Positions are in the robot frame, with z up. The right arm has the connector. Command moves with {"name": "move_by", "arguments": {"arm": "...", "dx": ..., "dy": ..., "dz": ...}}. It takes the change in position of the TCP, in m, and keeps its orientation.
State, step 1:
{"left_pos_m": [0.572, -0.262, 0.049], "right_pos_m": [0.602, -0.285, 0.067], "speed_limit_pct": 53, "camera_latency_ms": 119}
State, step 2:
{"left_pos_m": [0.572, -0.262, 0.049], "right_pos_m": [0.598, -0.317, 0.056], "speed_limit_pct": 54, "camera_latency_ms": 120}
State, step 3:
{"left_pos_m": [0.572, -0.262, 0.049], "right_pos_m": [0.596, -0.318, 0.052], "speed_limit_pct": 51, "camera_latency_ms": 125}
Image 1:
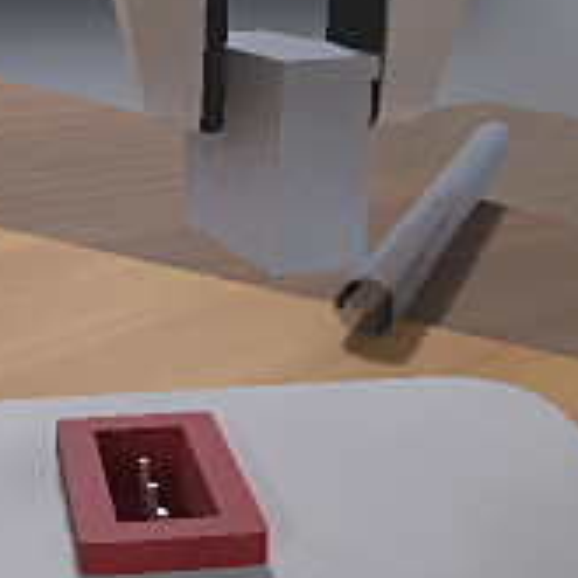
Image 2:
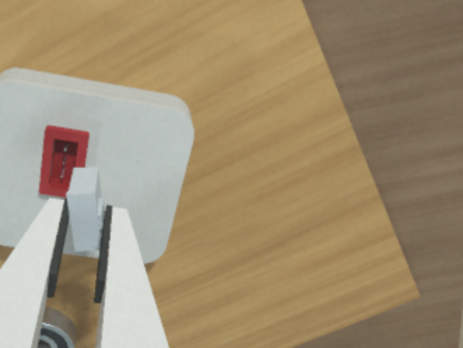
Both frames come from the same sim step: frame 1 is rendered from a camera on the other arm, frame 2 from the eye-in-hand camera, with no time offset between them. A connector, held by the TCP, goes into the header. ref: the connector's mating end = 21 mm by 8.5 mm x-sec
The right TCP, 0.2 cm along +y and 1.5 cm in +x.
{"name": "move_by", "arguments": {"arm": "right", "dx": 0.015, "dy": 0.002, "dz": 0.000}}
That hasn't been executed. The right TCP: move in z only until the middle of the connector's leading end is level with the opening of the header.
{"name": "move_by", "arguments": {"arm": "right", "dx": 0.000, "dy": 0.000, "dz": -0.021}}
